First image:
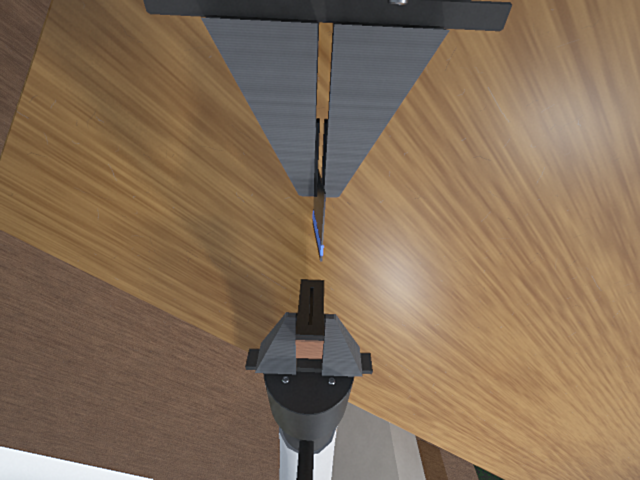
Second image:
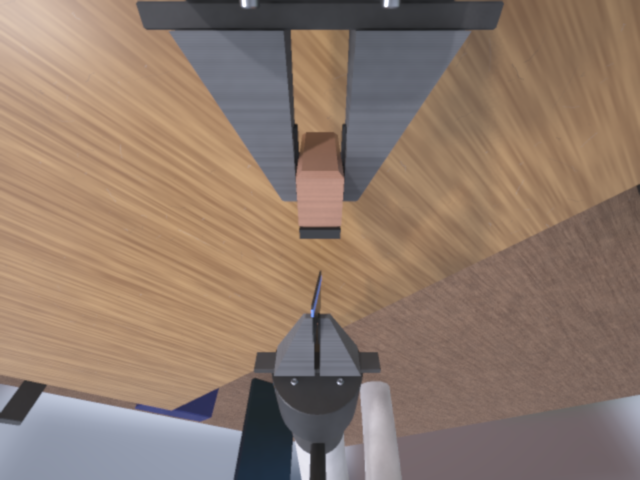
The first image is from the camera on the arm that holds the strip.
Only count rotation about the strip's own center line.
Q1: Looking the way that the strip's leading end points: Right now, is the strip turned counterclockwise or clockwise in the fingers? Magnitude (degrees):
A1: counterclockwise, 10°
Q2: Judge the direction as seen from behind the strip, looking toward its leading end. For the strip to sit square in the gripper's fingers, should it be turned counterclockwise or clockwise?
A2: clockwise
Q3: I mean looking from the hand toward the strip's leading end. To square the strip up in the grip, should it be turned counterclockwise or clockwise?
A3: clockwise
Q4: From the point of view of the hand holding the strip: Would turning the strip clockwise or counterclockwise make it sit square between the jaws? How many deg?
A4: clockwise, 10°
